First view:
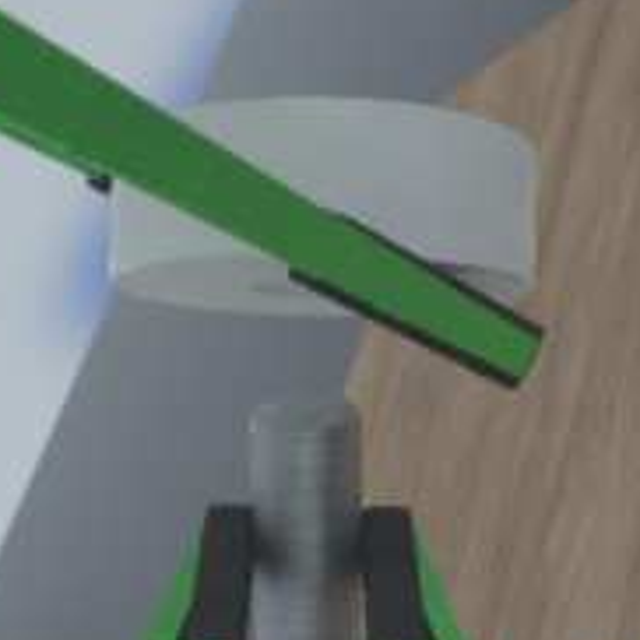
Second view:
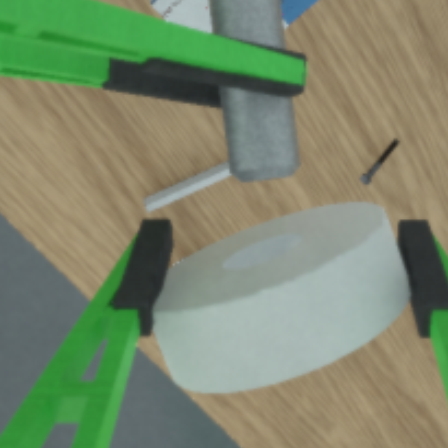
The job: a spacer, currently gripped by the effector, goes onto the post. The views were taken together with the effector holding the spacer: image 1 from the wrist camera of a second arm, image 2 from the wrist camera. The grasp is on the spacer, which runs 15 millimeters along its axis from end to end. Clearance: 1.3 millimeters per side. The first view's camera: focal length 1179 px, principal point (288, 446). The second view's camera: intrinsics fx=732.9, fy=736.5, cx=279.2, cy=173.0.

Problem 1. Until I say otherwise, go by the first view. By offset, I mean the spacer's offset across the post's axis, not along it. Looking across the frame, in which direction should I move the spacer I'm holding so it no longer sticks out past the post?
To the left.
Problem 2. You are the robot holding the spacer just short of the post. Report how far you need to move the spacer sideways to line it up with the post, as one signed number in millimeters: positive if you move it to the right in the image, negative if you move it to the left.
-1.9 mm
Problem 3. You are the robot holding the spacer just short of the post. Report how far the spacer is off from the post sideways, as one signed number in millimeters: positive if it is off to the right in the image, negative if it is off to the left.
+1.9 mm
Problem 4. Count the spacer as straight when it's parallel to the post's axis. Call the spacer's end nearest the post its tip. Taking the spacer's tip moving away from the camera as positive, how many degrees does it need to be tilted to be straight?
16°
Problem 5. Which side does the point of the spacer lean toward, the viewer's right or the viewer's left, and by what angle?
The viewer's left, 2°
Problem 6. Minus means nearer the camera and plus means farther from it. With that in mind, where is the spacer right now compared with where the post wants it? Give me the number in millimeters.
-1.7 mm
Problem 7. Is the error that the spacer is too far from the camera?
No
